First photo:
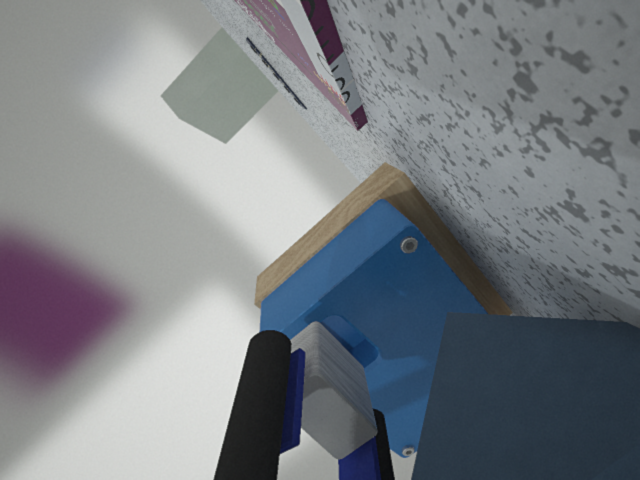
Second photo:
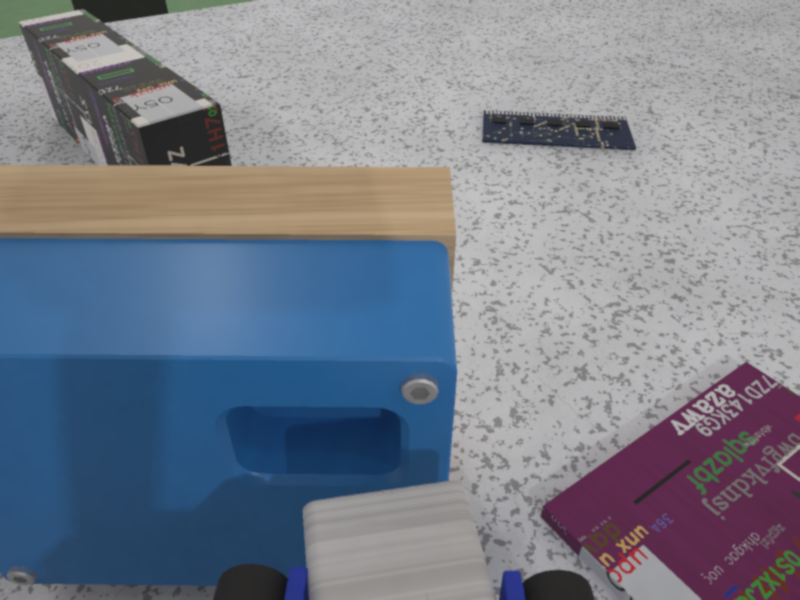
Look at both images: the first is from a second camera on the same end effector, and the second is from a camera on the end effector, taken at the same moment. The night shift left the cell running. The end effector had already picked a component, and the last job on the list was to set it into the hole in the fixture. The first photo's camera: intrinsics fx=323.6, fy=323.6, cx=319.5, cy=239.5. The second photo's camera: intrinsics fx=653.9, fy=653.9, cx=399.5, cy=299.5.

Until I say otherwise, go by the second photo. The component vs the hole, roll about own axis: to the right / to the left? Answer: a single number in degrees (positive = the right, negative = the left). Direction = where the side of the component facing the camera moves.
1
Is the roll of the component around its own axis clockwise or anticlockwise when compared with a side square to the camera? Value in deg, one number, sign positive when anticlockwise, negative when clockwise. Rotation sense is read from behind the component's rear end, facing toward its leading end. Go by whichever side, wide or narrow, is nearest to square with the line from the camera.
-5
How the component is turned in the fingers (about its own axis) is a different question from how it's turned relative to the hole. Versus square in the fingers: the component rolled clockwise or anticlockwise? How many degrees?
0°
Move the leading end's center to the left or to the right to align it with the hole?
left
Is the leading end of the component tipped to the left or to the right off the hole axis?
left
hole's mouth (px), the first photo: (341, 351)
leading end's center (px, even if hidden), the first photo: (325, 357)
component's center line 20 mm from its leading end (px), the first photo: (327, 404)
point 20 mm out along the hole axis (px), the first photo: (353, 397)
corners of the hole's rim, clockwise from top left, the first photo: (295, 345), (334, 313), (383, 356), (346, 385)
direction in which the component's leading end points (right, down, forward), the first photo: [-0.01, -0.25, 0.97]
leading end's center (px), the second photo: (384, 514)
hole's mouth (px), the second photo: (315, 448)
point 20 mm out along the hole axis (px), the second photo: (299, 564)
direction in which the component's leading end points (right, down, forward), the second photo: [-0.17, -0.64, 0.75]
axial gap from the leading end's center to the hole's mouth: 11.8 mm
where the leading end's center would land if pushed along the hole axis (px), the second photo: (386, 450)
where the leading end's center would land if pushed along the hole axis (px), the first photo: (320, 332)
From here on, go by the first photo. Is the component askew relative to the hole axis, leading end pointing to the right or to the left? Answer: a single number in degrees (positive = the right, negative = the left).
5
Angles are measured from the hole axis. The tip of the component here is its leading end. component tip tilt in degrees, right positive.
5
